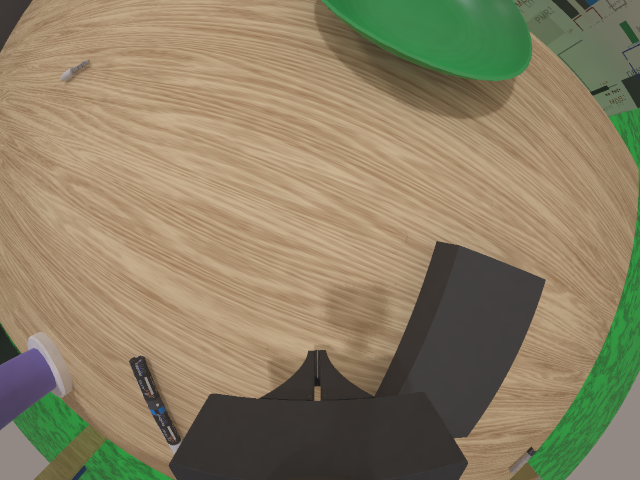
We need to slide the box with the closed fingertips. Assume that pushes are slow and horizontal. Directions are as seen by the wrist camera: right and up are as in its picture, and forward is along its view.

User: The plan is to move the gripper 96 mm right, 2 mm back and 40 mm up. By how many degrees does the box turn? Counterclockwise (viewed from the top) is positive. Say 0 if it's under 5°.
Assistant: -18

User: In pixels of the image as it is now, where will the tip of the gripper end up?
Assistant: (464, 288)

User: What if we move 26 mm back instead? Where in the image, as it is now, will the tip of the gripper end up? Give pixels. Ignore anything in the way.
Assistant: (316, 375)

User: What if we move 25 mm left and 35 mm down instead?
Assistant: (280, 397)

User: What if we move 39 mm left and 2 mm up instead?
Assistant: (255, 349)
